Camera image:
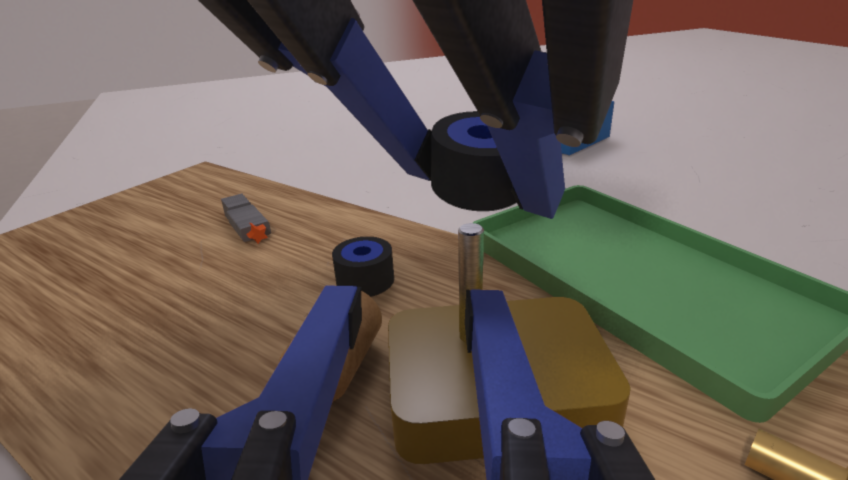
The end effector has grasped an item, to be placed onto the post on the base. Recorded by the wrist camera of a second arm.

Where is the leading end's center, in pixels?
(478,186)
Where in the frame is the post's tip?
(470,228)
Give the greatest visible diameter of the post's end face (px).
22 px
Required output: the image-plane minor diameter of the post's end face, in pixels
10 px
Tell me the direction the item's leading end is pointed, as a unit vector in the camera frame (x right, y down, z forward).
[-0.01, 0.80, 0.60]
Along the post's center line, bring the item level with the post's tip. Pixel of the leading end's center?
(478,232)
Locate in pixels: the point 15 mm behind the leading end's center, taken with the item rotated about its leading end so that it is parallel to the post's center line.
(478,140)
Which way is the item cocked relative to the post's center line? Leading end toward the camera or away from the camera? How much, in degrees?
away, 8°
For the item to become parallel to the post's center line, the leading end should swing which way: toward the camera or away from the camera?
toward
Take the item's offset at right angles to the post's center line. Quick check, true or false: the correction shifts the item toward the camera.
False
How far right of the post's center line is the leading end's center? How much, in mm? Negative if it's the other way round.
+2.4
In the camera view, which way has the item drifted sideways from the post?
To the right
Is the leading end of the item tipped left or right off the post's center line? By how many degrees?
left, 3°
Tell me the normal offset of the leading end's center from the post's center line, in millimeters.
4.0 mm
